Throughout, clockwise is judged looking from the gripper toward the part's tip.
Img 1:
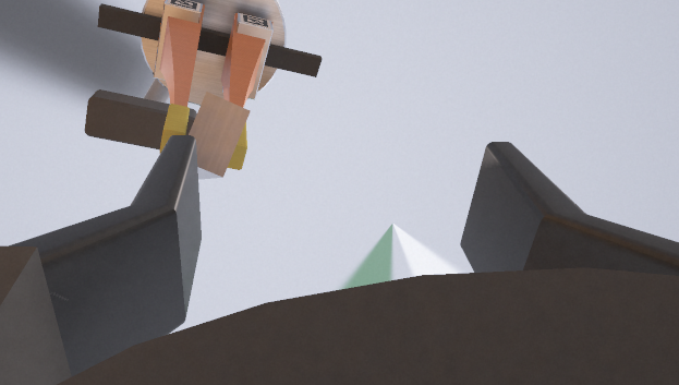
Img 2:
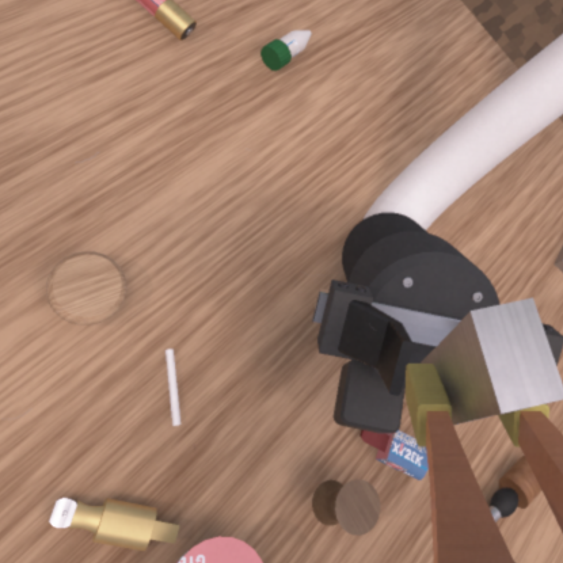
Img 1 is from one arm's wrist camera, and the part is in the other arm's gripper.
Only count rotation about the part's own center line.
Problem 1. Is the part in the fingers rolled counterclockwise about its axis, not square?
Yes

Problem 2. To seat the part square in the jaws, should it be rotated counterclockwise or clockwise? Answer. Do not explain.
Clockwise
